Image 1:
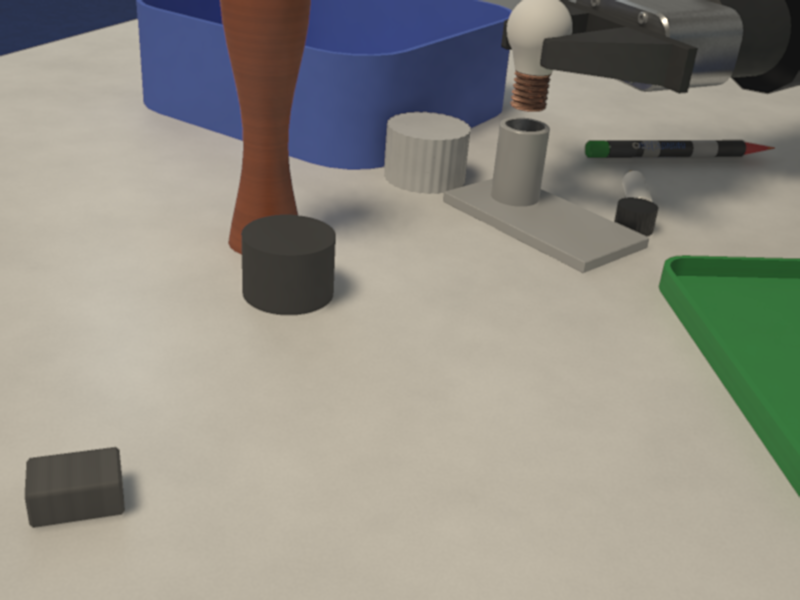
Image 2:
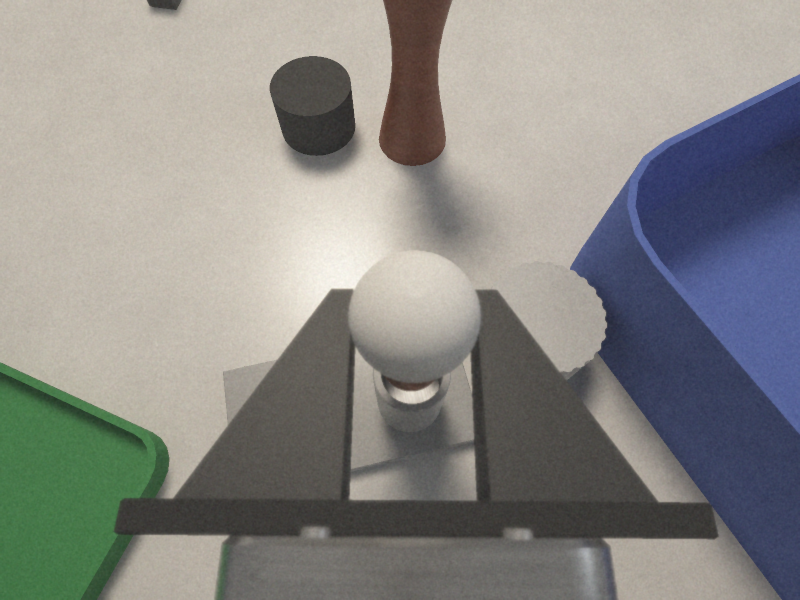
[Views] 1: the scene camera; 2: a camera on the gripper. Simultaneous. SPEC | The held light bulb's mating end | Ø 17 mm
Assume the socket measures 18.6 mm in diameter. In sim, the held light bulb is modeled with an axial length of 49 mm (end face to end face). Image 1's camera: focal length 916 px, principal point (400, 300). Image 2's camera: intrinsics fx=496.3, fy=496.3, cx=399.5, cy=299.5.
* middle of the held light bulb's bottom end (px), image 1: (528, 106)
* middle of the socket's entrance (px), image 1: (525, 125)
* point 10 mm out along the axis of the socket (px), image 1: (528, 104)
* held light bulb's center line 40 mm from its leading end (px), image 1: (541, 17)
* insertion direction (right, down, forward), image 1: [-0.07, 0.87, 0.49]
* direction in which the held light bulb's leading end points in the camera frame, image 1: [-0.07, 0.87, 0.49]
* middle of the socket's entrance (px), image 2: (411, 372)
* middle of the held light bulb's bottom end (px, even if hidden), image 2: (410, 363)
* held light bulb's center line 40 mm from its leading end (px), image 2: (414, 307)
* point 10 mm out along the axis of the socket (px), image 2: (412, 362)
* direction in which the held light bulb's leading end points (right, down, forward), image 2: [0.00, 0.41, 0.91]
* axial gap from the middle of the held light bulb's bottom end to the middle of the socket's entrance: 8.9 mm
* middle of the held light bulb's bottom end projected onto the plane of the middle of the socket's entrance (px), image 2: (410, 372)
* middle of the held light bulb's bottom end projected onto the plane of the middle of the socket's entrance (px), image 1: (525, 125)
